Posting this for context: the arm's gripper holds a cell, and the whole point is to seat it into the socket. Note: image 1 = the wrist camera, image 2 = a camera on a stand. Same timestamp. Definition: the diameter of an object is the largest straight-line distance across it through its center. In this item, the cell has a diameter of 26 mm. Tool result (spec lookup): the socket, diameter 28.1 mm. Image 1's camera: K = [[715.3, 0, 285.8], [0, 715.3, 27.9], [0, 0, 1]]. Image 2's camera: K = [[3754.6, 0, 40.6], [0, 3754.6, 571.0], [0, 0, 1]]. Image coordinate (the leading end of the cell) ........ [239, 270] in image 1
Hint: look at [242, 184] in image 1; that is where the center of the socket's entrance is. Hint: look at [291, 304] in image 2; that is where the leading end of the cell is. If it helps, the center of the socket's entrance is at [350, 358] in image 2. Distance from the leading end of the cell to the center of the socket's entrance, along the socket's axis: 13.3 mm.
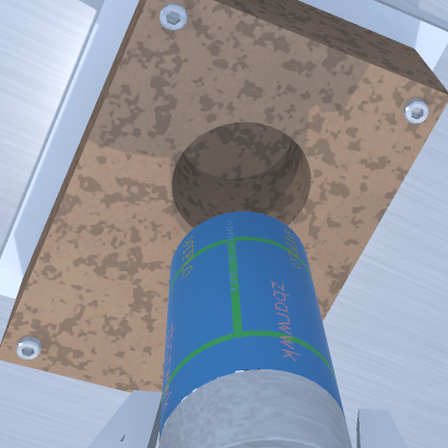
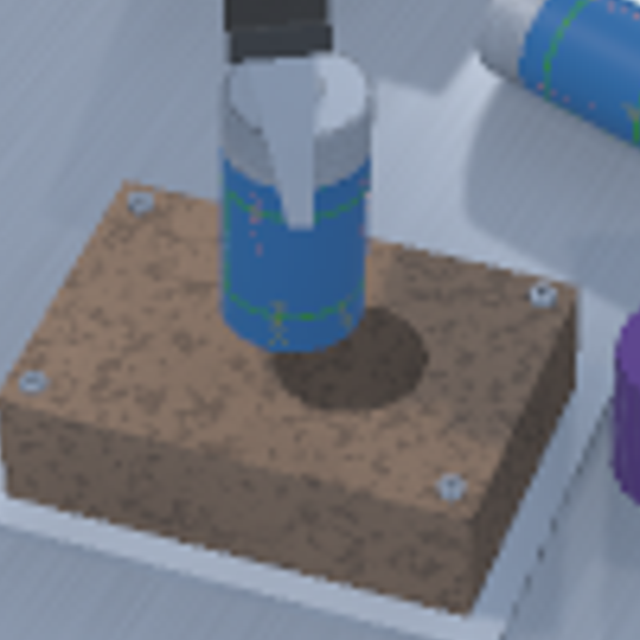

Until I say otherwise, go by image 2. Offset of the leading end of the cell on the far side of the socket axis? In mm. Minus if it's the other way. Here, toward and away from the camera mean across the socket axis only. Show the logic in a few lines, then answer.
Image 2: tip at [291, 304], socket at [350, 358]
Image 1: tip at [239, 270], socket at [242, 184]
Let g be the gap along the axis, d the offset away from image 2's camera, and s the offset to the right in image 2
s ≈ -10.4 mm
In image 2 it looks 10.0 mm out along the axis: 0.71 g + 0.7 d + 0.01 s = 10.0
In image 1 it looks -2.3 mm across the axis (right is positive): -0.99 d + 0.14 s = -2.3
Solving: g = 13.4 mm, d = 0.9 mm
=> 0.9
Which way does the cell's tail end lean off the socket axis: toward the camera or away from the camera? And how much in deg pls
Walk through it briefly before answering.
If it were straight, the cell would be seen about 46° from end-on
It's seen about 47° from end-on
Its tail end leans 47 - 46 = 1° away from the camera, so its tip points toward the camera
=> Away, 1°
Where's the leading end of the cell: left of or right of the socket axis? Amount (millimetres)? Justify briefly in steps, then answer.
Tip at [291, 304], socket at [350, 358]
Gap along the axis ≈ 13.3 mm
Pushed straight in, it lands at [293, 356]
Its miss has a component of 57.4 px left
Scale that way ≈ 5.5 px/mm
Offset = 57.4 / 5.5 = 10.4 mm
=> Left, 10.4 mm
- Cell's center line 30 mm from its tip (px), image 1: [250, 395]
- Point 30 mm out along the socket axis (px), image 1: [253, 284]
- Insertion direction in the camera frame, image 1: [-0.12, -0.34, 0.93]
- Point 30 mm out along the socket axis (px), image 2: [348, 237]
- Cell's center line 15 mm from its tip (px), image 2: [293, 242]
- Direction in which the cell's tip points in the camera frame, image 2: [0.03, 0.68, 0.74]
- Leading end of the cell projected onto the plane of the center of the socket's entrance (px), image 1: [236, 228]
